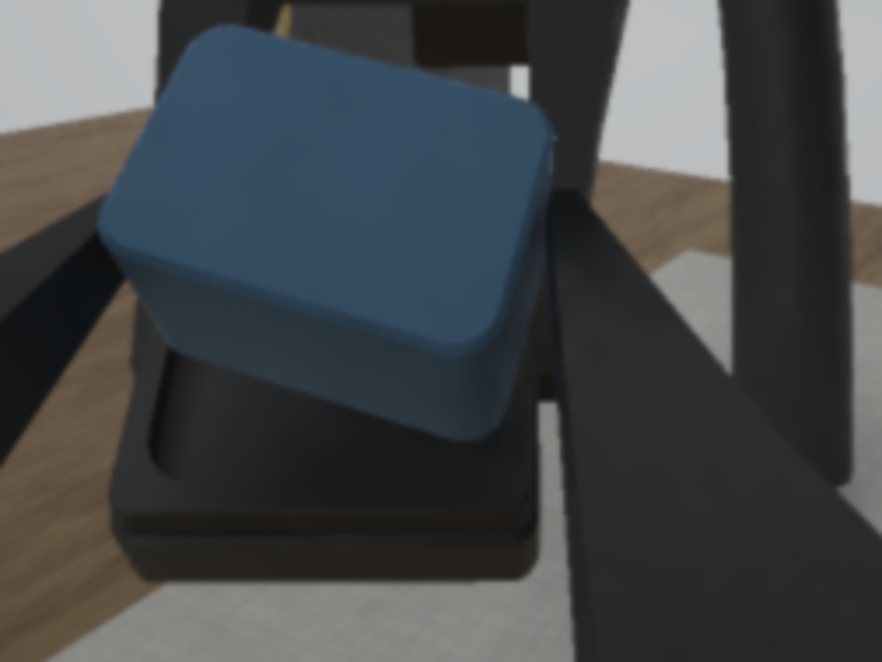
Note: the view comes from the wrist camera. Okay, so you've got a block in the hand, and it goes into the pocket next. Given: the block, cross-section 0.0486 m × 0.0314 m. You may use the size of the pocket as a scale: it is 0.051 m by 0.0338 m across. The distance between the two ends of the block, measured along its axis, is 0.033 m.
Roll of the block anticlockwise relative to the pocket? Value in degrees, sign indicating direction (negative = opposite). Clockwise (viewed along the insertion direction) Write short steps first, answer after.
Across its leading end, its midline runs from (204, 234) to (521, 327)
Matched to the pocket, that would run from (190, 281) to (527, 279)
So it's rolled about 16° clockwise
=> -16
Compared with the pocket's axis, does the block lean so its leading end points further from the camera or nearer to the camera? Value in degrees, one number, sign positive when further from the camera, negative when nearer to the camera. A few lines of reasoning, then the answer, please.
Leading end at (358, 280)
30 mm back along its center line: (334, 182)
If it were straight, that would be at (337, 153)
The difference has a component of 26.7 px nearer to the camera
At about 7.12 px/mm, that's 26.7 / 7.12 = 3.8 mm
Its rear end leans asin(3.8 / 30) = 7° that way, so its leading end points further from the camera
=> 7
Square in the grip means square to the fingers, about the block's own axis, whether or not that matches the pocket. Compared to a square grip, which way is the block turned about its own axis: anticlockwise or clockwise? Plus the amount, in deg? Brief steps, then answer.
Across its leading end, its midline runs from (204, 234) to (521, 327)
Square in the fingers, that would run from (190, 281) to (527, 279)
So it's rolled about 16° clockwise
=> 16° clockwise
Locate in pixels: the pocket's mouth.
(333, 358)
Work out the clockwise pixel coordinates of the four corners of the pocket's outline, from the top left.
(188, 254), (503, 252), (503, 479), (137, 481)
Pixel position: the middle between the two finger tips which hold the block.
(344, 218)
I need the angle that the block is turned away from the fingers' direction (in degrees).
45
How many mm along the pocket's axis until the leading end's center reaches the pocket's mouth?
22.9 mm
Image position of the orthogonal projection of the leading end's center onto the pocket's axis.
(316, 280)
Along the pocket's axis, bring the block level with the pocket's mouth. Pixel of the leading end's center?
(372, 358)
